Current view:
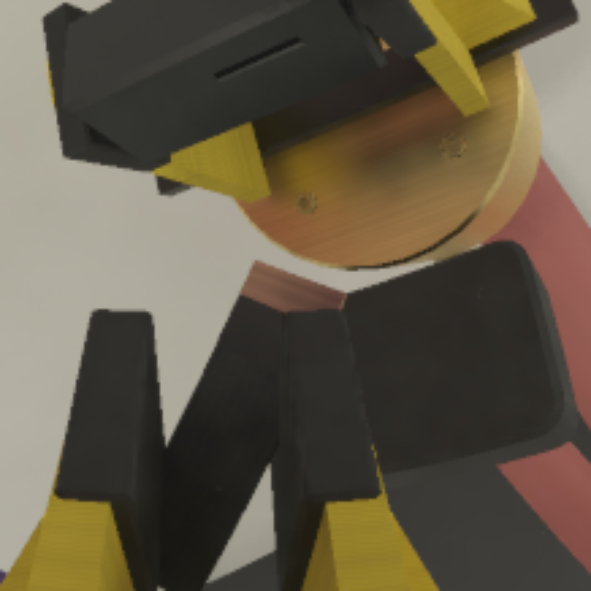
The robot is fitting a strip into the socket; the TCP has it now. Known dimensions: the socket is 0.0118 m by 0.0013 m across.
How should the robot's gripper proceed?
Swing the strip's back end 33° right and 13° towards the camera, pivoting on its tip. Move the strip 1 mm left and 1 mm towards the camera. Then slide it straight in.

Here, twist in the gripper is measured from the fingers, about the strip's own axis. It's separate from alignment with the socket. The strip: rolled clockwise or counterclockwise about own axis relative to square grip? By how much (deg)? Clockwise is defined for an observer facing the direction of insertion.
32° counterclockwise
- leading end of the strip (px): (299, 276)
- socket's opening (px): (257, 60)
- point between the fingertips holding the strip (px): (217, 390)
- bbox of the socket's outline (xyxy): [213, 38, 302, 80]
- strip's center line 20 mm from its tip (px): (217, 452)
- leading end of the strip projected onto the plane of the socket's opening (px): (264, 66)
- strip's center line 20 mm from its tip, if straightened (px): (329, 470)
